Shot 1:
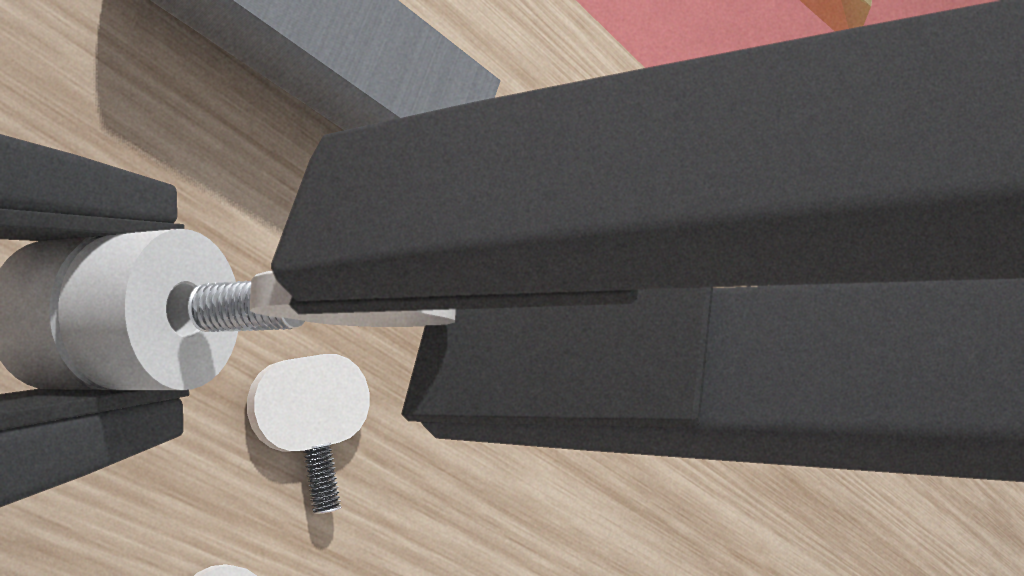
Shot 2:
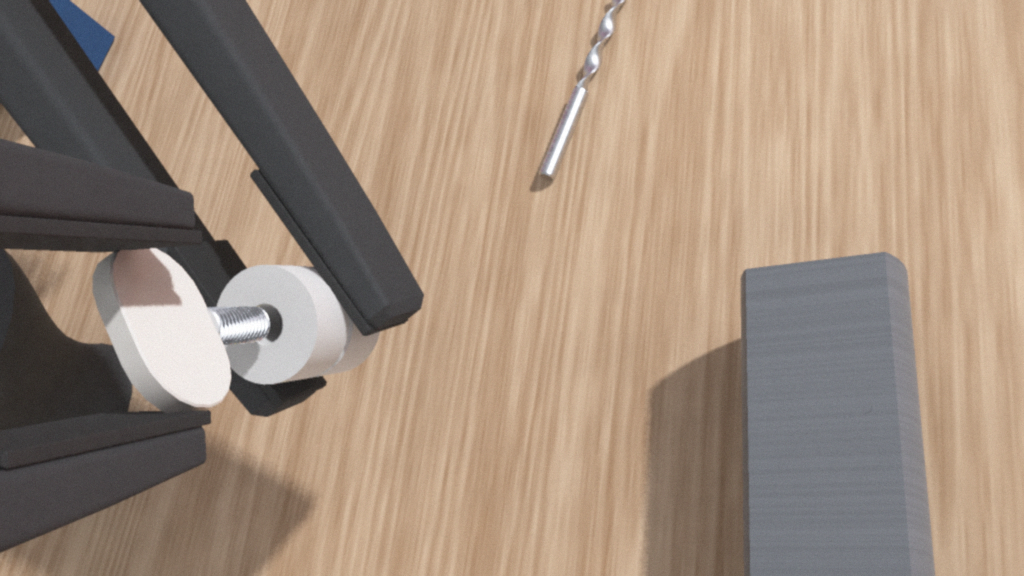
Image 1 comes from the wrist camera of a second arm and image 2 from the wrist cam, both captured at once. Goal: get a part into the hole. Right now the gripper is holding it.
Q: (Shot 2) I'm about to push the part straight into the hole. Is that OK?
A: Yes. It's lined up and straight, so guide it straight in.
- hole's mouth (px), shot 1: (186, 309)
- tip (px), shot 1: (204, 307)
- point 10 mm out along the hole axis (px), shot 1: (252, 306)
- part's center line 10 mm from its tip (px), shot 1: (270, 304)
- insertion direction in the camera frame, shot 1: [-0.91, 0.04, 0.41]
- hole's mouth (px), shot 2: (264, 324)
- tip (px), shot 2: (255, 324)
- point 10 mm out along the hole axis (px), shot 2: (228, 326)
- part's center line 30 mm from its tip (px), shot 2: (125, 330)
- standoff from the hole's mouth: 0.0028 m
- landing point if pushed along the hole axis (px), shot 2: (264, 323)
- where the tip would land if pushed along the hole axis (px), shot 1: (186, 308)
